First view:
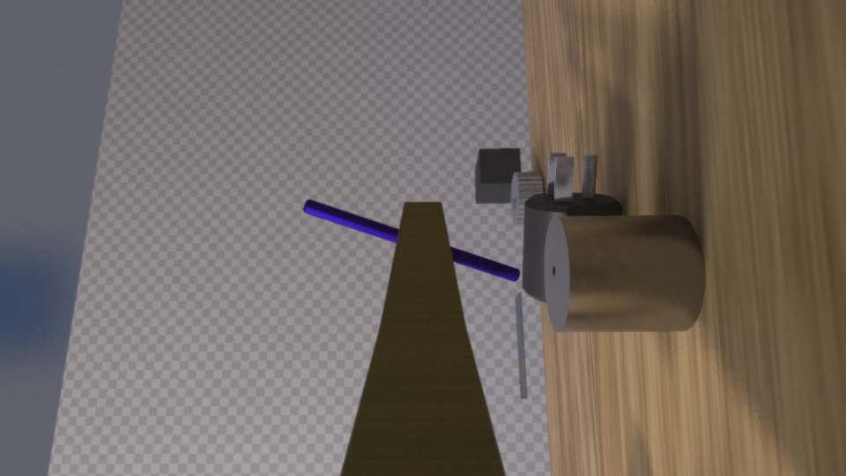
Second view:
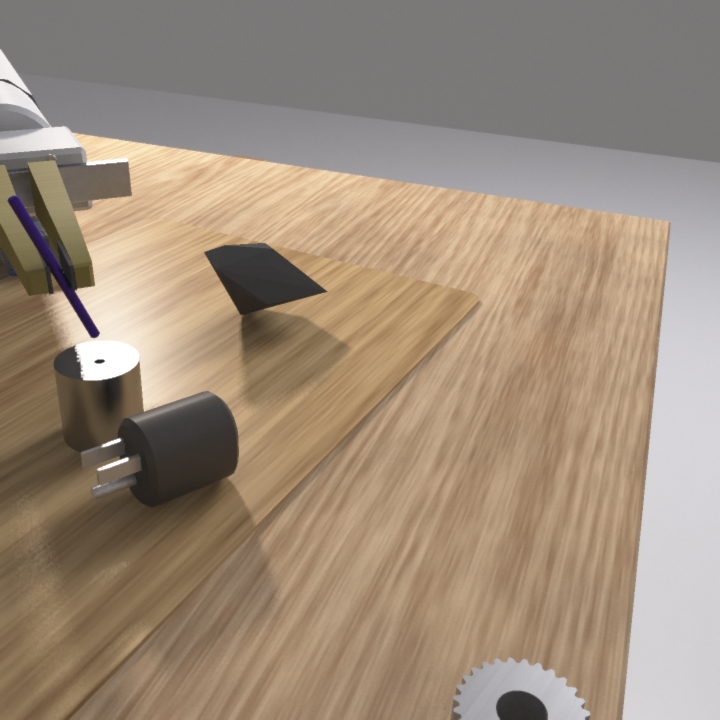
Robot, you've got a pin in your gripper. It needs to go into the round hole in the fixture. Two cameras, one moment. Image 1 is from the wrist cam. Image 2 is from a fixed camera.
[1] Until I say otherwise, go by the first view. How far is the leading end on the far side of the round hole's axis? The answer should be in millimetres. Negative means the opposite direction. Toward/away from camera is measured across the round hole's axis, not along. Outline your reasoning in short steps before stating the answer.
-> The first view: leading end at (518, 276), round hole at (554, 272)
The second view: leading end at (96, 336), round hole at (99, 361)
Let g be the gap along the axis, d the offset away from the first view's camera, and s the offset downward in the first view
s ≈ 0.9 mm
In the first view it looks 10.2 mm out along the axis: 0.98 g + 0.21 d = 10.2
In the second view it looks -0.3 mm across the axis (right is positive): 0.66 d + 0.75 s = -0.3
Solving: g = 10.7 mm, d = -1.5 mm
Final answer: -1.5
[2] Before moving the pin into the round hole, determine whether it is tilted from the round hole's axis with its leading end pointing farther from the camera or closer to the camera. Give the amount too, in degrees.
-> 12° farther
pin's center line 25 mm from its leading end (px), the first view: (438, 249)
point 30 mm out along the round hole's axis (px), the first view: (452, 273)
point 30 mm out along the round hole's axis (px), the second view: (92, 293)
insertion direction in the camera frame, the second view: [-0.05, 0.88, 0.47]
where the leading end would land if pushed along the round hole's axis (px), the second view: (98, 359)
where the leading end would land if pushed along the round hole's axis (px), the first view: (555, 275)
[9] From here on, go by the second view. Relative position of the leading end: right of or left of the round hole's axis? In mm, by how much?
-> 0.3 mm left
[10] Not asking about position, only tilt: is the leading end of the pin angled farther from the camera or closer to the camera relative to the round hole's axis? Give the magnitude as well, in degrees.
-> 4° farther
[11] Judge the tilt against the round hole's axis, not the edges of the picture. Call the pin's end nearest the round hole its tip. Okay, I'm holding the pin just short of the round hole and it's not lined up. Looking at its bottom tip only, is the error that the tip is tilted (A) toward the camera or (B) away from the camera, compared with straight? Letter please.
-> B
